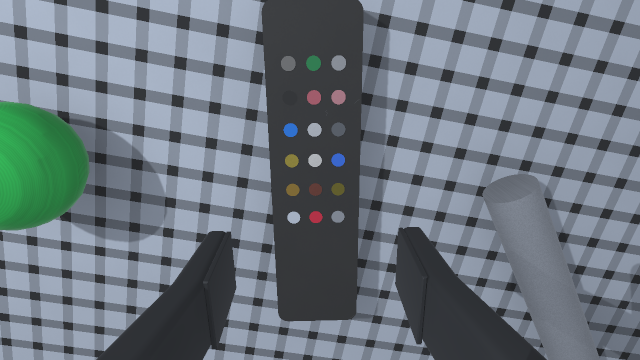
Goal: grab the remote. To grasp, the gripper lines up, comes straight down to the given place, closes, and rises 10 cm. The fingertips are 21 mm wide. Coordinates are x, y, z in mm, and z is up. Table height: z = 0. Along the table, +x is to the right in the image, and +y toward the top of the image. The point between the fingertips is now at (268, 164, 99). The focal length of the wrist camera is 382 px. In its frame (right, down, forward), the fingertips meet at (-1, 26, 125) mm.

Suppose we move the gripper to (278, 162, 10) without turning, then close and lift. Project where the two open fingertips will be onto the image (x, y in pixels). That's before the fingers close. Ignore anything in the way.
(283, 178) and (380, 177)

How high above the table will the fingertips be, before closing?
10 mm

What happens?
A finger hits the remote on the way in.

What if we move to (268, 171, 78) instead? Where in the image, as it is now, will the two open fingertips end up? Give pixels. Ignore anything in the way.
(243, 214) and (385, 211)

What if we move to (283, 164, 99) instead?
(279, 259) and (441, 256)

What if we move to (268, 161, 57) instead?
(253, 217) and (375, 214)

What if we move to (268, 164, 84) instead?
(241, 238) and (388, 235)
